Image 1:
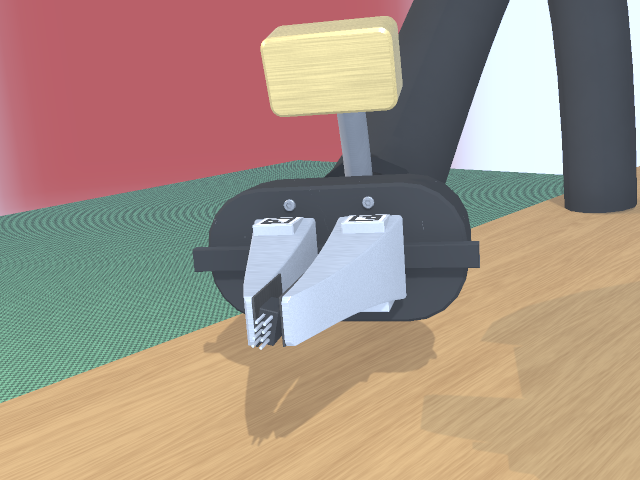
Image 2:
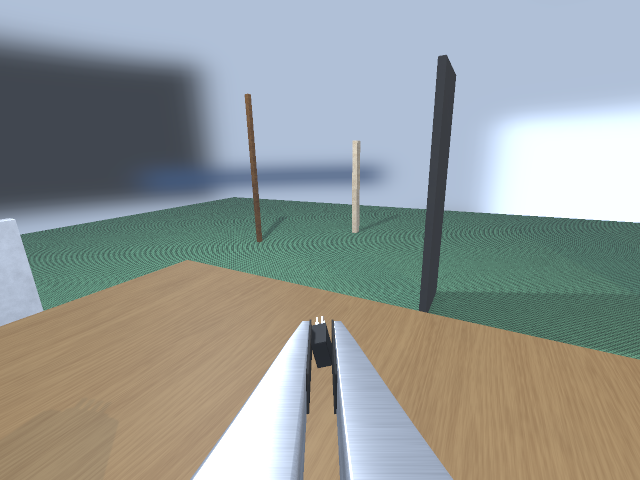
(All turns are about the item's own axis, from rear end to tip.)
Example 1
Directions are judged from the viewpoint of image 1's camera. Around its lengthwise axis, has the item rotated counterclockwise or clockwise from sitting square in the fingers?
Clockwise
